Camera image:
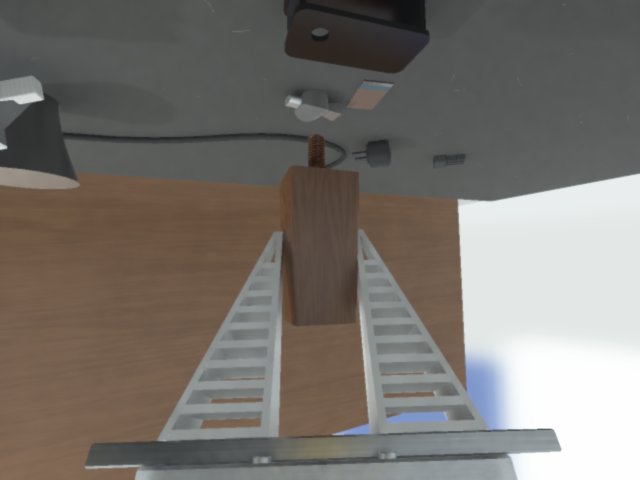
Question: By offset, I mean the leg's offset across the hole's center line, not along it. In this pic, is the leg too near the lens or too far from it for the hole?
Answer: Too far
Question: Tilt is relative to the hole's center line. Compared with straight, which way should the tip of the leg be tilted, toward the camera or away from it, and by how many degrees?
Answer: Toward the camera, 4.7°
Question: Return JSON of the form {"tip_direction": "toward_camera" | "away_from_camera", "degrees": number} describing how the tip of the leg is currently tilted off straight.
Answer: {"tip_direction": "away_from_camera", "degrees": 4.7}
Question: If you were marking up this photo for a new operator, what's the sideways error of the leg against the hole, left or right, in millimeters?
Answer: Left, 3.1 mm
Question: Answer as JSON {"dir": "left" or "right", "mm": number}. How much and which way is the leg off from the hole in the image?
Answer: {"dir": "left", "mm": 3.1}
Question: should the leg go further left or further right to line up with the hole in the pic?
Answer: further right
